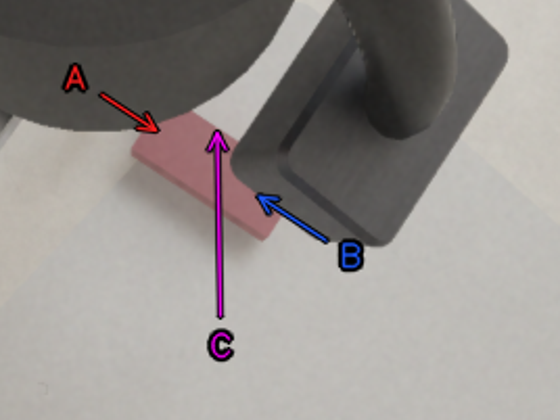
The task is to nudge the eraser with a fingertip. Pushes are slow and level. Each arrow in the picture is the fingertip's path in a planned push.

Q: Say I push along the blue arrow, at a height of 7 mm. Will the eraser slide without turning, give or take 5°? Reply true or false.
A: true
